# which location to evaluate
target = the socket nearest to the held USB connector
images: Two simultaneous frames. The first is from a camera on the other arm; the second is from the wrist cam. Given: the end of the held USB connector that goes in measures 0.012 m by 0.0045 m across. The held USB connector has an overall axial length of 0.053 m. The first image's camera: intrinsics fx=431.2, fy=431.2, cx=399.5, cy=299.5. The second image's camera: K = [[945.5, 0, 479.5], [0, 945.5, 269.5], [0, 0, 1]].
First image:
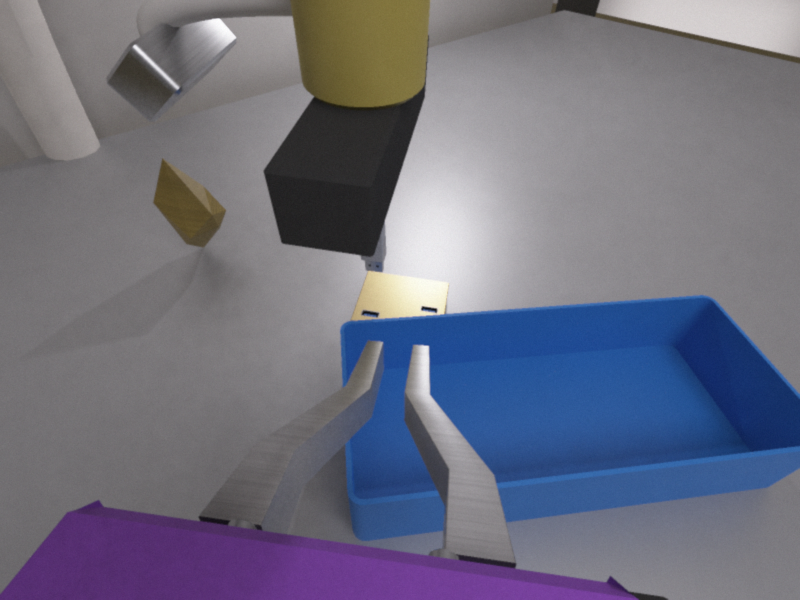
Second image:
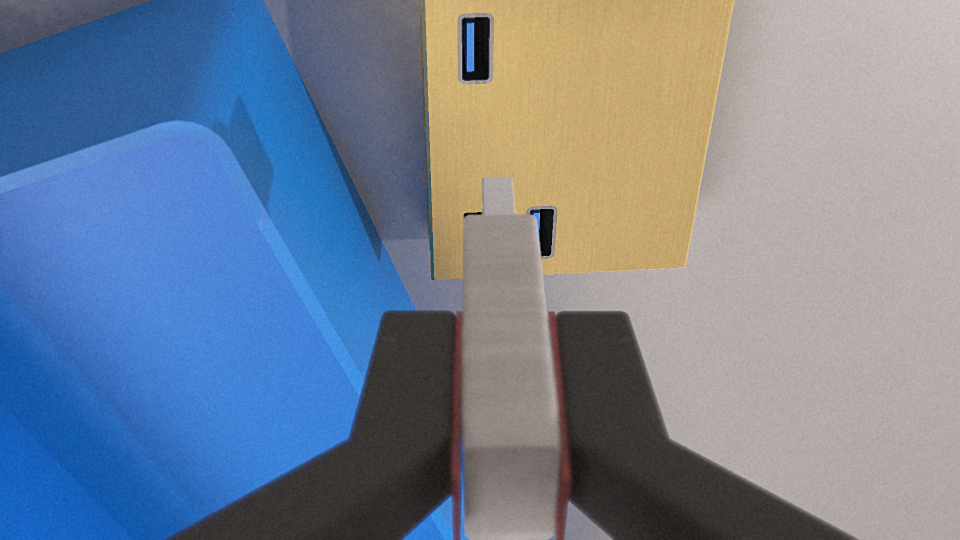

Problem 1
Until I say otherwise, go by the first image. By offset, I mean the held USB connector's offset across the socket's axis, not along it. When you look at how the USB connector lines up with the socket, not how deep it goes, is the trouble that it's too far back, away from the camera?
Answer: No
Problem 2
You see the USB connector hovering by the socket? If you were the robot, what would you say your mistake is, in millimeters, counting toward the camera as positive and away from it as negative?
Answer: +1.3 mm
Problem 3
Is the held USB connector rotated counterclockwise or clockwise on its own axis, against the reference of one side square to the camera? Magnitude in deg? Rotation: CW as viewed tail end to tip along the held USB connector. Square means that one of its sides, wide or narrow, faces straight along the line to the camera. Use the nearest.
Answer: 16 degrees clockwise
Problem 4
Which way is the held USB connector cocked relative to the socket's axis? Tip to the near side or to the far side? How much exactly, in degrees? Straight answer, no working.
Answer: 3 degrees to the far side
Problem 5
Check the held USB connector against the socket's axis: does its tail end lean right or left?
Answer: Left
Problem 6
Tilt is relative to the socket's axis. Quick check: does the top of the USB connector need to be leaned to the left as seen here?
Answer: No.
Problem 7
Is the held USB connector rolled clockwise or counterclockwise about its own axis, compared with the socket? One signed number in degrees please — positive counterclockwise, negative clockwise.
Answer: 0
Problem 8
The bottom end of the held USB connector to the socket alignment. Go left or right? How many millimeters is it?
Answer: 3.6 mm left
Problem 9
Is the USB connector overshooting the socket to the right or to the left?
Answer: right
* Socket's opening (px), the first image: [370, 313]
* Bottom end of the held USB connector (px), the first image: [374, 269]
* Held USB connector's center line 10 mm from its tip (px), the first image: [374, 258]
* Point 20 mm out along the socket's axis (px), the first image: [370, 295]
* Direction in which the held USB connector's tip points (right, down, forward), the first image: [0.01, 0.65, 0.76]
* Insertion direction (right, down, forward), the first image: [-0.04, 0.70, 0.71]
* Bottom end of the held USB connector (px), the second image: [496, 210]
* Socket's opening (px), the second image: [475, 49]
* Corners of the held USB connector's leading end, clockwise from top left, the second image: [481, 176], [512, 176], [511, 243], [481, 243]
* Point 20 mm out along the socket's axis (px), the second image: [485, 103]
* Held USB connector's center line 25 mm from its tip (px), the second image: [502, 318]
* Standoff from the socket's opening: 45.7 mm
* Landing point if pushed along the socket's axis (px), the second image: [473, 68]
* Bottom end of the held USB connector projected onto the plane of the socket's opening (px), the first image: [375, 315]
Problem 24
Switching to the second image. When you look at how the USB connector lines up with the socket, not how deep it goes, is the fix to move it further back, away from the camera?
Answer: No
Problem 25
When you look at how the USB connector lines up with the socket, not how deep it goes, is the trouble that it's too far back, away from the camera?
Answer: Yes
